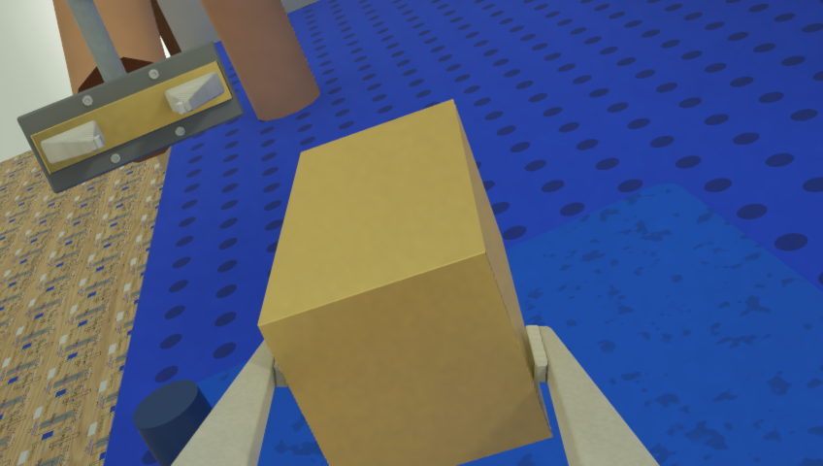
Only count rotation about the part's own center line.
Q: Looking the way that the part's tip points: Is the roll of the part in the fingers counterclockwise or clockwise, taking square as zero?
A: counterclockwise

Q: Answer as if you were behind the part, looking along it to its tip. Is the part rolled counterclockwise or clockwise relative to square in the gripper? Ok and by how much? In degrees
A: counterclockwise, 19°

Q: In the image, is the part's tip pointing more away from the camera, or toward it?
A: away

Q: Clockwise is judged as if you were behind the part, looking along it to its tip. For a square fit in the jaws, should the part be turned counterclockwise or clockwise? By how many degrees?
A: clockwise, 19°

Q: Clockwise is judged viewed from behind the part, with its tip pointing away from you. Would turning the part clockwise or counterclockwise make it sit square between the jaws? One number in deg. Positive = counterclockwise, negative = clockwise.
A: -19
